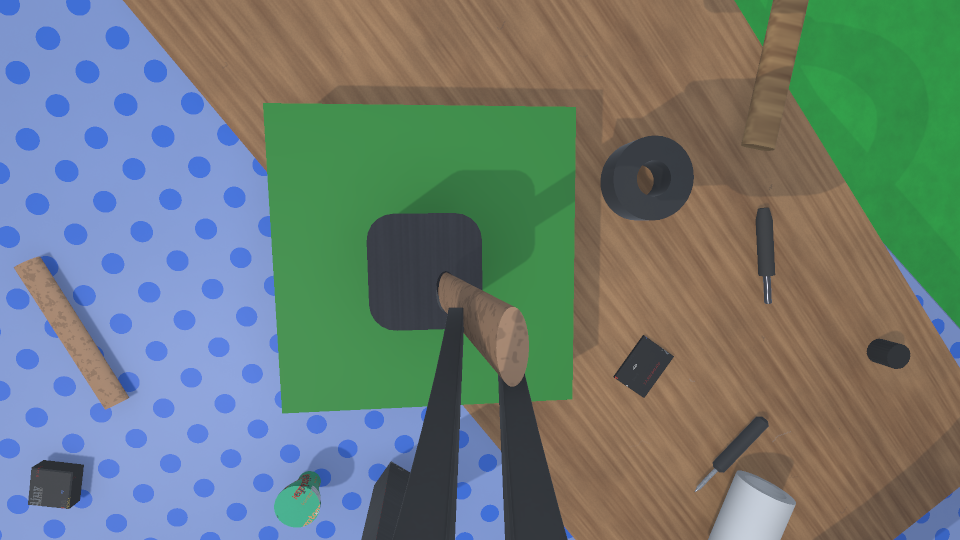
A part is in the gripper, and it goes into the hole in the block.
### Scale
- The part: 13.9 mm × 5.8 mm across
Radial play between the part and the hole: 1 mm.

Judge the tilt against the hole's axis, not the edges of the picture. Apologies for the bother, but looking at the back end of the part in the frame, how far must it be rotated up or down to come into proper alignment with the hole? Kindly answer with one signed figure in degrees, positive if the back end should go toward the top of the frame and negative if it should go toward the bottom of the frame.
-2.7°
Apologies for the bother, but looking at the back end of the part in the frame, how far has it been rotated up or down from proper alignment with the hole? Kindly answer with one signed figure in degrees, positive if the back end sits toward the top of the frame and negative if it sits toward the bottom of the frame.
+2.7°
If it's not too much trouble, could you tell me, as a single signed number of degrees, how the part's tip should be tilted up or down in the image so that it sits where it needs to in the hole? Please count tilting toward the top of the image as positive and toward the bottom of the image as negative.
+2.7°
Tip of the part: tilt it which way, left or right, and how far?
6.3° to the right
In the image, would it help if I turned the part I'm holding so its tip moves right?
Yes
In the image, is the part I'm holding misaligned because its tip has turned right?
No
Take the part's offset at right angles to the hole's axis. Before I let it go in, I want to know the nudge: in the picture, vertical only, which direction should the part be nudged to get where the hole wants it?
Down
